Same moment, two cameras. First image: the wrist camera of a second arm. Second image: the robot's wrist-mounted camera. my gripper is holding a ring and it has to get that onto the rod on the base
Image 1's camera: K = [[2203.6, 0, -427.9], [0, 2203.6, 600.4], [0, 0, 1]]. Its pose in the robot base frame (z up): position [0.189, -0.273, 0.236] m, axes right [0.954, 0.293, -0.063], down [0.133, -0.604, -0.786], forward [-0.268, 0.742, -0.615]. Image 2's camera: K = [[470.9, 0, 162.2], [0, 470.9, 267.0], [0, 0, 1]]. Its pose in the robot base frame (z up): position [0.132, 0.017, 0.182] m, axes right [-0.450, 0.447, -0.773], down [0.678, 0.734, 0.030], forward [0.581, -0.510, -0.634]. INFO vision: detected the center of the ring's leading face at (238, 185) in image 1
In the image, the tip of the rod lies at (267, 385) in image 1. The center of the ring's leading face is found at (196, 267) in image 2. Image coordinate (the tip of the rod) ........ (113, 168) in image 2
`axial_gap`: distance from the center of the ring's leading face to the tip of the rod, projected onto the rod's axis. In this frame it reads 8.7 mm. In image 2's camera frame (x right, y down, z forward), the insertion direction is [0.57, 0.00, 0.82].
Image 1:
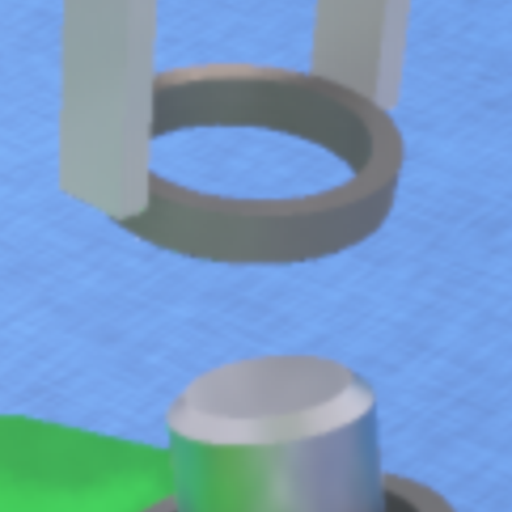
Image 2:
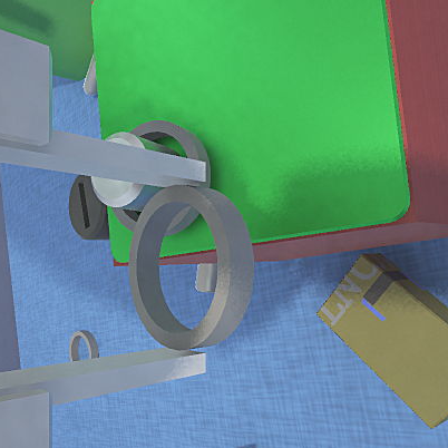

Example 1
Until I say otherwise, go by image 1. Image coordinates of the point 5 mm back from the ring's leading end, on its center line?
(244, 147)

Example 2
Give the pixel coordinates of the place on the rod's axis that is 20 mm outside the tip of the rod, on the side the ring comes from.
(248, 196)

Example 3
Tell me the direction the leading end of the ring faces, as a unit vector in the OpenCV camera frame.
[0.06, 0.75, 0.66]

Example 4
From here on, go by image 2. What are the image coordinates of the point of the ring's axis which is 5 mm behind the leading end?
(178, 267)

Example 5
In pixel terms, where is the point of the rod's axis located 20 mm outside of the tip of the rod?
(57, 153)

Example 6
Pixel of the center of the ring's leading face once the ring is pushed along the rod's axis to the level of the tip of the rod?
(215, 267)

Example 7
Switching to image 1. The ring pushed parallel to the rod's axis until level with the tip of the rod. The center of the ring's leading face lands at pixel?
(245, 256)

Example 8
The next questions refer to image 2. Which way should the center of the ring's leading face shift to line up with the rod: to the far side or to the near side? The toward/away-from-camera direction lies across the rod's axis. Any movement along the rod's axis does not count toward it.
far side

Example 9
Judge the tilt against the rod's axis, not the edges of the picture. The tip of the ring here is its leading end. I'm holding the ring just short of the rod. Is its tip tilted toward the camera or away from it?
Toward the camera.

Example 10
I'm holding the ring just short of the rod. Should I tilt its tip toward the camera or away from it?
Away from the camera.

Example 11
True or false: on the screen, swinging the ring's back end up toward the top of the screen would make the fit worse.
False

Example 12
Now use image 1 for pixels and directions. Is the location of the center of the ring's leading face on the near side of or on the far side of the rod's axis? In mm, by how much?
40.9 mm to the far side

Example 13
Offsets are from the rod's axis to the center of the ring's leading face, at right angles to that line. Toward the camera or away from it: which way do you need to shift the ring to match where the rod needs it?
Toward
